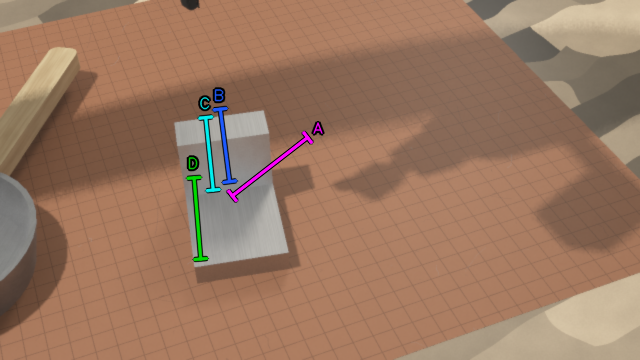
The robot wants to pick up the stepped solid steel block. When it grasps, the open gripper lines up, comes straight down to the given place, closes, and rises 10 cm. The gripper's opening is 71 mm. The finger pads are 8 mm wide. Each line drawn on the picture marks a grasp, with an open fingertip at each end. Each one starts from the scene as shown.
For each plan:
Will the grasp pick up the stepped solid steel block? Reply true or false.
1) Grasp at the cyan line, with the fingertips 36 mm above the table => true
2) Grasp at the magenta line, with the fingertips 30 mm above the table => false
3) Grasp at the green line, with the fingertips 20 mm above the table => false
